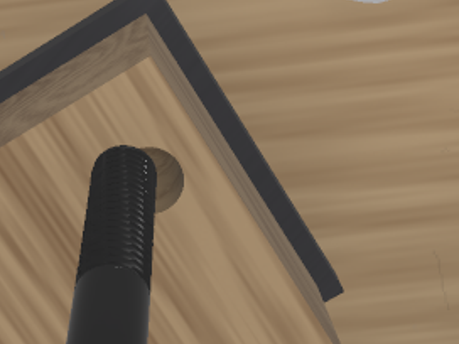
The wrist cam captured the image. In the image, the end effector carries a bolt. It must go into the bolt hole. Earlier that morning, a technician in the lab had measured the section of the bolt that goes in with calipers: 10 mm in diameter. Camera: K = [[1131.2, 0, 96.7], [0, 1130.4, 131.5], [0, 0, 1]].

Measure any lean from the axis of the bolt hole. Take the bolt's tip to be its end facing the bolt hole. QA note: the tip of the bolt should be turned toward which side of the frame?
Left

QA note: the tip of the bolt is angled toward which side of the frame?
Right

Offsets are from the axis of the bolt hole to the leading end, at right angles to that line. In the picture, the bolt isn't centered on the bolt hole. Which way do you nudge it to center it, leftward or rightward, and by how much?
Rightward, 3.6 mm

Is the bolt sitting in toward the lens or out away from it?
in

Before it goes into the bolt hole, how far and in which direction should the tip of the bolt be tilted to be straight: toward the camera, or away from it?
13° away from the camera
